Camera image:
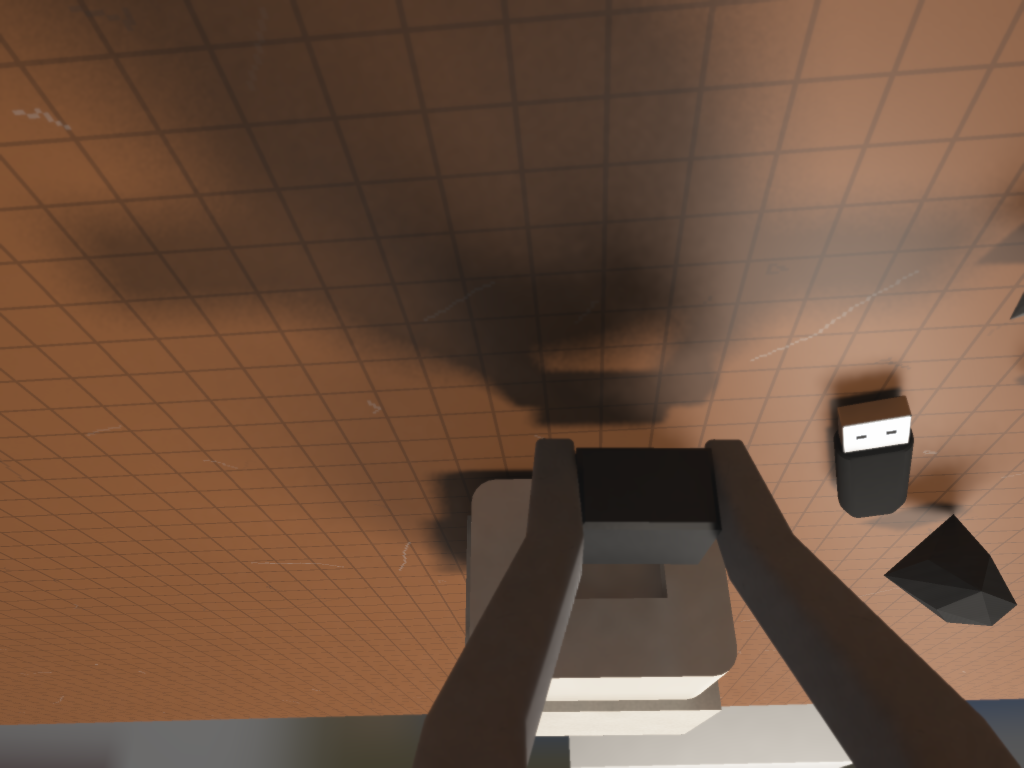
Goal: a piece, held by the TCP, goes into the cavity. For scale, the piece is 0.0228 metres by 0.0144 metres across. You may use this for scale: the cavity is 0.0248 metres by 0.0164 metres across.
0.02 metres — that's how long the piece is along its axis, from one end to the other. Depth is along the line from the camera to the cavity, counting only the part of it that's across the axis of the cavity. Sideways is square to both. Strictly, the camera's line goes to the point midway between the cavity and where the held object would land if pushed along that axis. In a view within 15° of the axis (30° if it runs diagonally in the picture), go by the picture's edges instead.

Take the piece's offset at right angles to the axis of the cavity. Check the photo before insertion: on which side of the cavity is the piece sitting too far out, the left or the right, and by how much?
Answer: The right, 2.8 mm
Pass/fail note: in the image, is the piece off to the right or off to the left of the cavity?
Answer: Off to the right
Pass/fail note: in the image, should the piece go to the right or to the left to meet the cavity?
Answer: To the left
